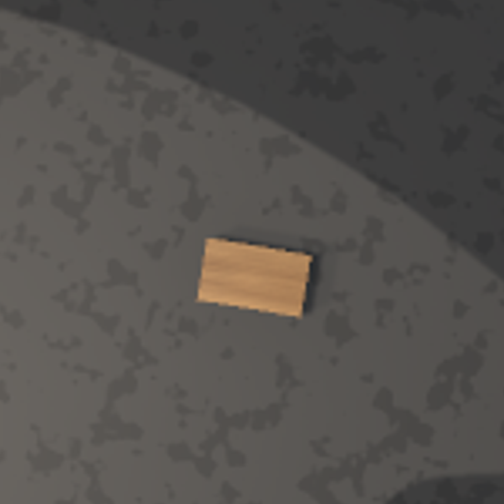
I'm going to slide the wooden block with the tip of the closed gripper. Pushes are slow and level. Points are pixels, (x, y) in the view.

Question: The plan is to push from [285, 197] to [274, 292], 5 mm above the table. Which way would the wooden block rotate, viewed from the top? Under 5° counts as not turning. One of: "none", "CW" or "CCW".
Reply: CW
